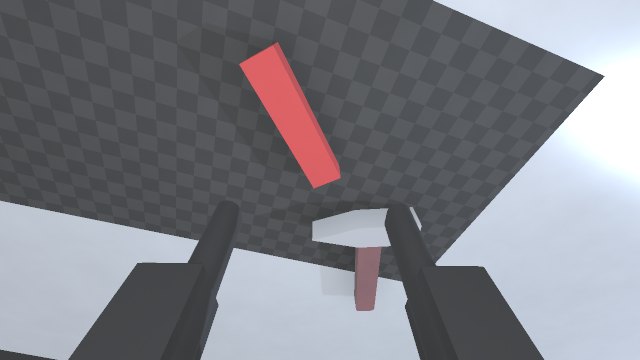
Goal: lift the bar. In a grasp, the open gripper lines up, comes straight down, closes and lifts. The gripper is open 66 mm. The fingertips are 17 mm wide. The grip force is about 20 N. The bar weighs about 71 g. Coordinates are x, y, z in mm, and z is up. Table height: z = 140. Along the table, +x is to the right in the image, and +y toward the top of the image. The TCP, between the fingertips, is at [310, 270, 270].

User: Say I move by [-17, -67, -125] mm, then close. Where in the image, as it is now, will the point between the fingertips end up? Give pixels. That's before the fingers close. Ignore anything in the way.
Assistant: [299, 182]

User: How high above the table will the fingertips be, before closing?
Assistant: 5 mm

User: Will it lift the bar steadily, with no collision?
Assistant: No

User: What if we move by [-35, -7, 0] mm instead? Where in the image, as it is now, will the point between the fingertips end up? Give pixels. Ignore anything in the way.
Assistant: [239, 226]

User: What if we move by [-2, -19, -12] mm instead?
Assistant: [310, 226]
